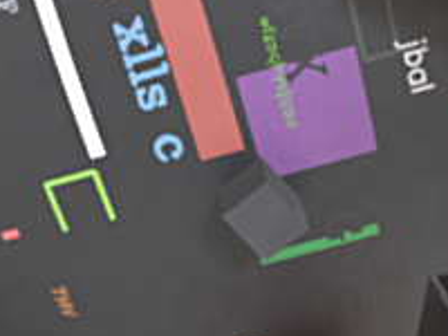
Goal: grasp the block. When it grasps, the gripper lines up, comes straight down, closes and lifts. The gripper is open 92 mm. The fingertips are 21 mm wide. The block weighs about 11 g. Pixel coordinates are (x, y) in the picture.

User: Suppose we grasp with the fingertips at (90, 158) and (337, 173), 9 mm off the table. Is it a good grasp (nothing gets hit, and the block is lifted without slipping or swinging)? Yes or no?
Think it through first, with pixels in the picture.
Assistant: Way in: clear.
The fingers overlap it by 16 mm from their tips.
They meet a corner or a slope.
That's too steep for friction to hold.
Answer: No
